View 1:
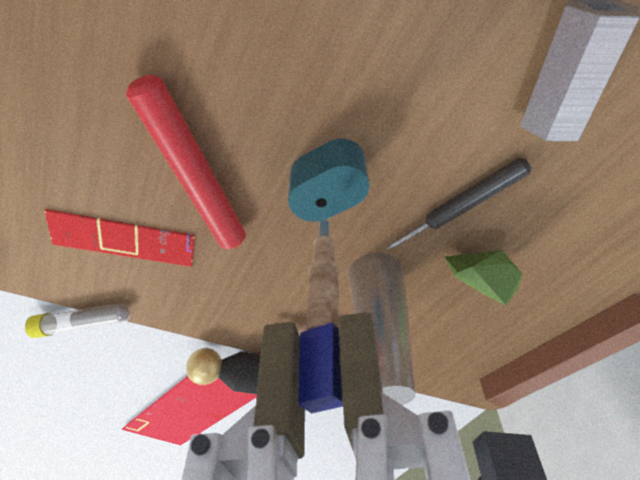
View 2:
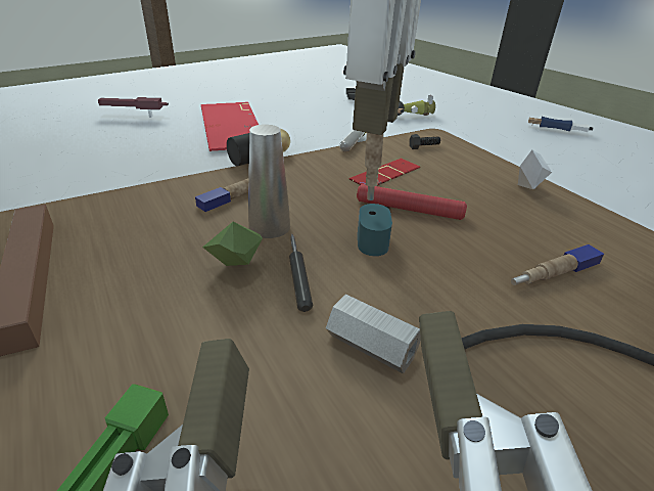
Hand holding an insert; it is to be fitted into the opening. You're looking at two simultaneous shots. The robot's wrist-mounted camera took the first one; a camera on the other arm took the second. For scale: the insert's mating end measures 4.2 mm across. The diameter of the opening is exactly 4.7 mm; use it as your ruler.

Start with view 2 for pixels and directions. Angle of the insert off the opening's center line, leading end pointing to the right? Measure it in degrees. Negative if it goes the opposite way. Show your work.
Leading end at [370, 199]
30 mm back along its center line: [373, 153]
If it were straight, that would be at [374, 154]
The difference has a component of 1.4 px to the left
At about 1.68 px/mm, that's 1.4 / 1.68 = 0.8 mm
Its back end leans asin(0.8 / 30) = 2° that way, so its leading end points to the right
Answer: 2
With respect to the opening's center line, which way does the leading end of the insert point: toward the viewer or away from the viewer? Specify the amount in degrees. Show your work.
If it were straight, the insert would be seen about 61° from end-on
It's seen about 64° from end-on
Its back end leans 64 - 61 = 3° away from the viewer, so its leading end points toward the viewer
Answer: 3 degrees toward
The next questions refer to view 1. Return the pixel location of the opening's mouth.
[321, 202]
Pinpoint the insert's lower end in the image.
[324, 223]
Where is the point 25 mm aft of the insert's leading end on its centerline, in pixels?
[323, 275]
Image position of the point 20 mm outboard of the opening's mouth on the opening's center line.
[322, 238]
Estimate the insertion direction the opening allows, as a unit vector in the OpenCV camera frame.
[-0.01, -0.69, 0.72]
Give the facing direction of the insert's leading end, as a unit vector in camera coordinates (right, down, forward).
[0.02, -0.73, 0.69]
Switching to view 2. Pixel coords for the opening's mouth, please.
[372, 213]
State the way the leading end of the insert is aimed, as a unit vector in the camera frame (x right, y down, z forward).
[-0.01, 0.85, 0.53]
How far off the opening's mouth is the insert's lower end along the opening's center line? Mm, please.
10.1 mm
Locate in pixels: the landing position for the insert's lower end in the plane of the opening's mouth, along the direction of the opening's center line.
[369, 212]
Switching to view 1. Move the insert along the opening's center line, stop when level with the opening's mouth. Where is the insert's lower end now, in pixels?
[324, 206]
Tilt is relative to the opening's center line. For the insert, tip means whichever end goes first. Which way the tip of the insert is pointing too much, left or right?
It points too much to the right.
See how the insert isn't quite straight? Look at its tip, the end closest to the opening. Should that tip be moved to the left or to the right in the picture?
Left
